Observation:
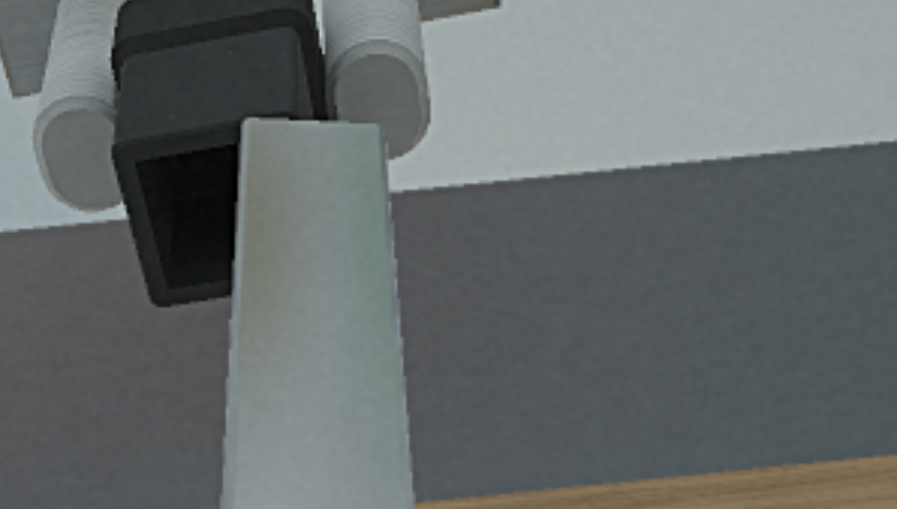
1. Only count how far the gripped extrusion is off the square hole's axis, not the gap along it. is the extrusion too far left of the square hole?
no
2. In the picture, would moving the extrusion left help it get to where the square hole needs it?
Yes
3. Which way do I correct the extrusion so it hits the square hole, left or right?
left
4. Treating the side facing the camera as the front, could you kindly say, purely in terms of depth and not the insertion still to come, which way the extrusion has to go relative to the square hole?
Toward the back
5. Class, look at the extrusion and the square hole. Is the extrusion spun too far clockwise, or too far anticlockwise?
clockwise
